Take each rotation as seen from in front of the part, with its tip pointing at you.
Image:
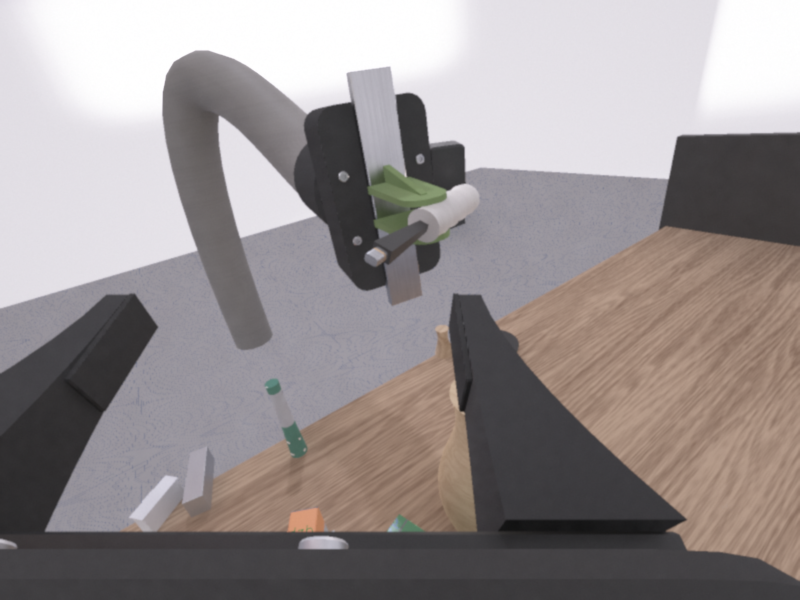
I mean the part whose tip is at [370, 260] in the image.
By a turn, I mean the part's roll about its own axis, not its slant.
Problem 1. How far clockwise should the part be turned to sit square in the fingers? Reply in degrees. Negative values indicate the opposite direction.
-24.9

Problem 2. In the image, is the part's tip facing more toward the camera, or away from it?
Toward
